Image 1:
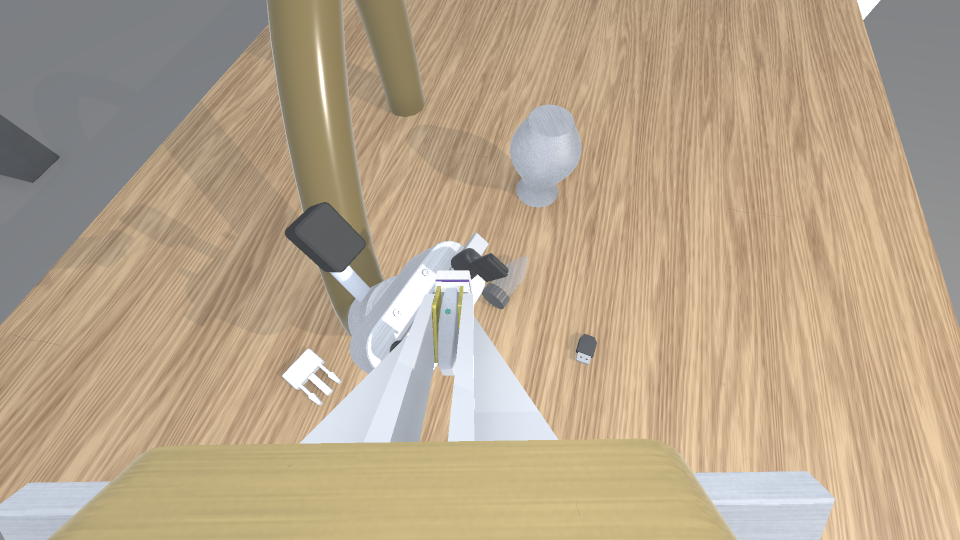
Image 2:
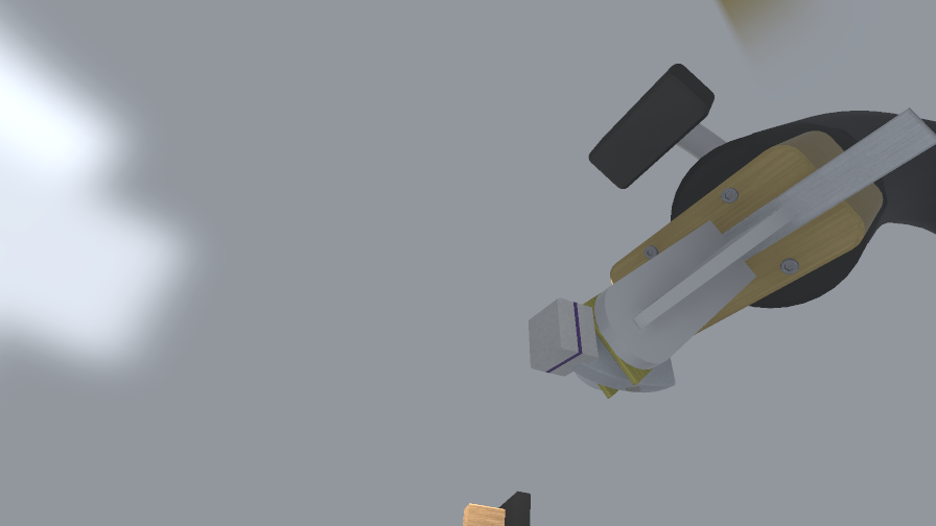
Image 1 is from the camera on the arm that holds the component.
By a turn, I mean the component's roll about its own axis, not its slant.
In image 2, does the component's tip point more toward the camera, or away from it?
Toward
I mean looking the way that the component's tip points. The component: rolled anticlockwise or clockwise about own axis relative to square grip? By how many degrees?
Anticlockwise, 4°
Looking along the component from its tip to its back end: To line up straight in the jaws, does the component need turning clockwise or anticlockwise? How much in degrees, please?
Anticlockwise, 4°
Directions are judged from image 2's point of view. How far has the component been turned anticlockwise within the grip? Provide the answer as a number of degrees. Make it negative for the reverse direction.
-4
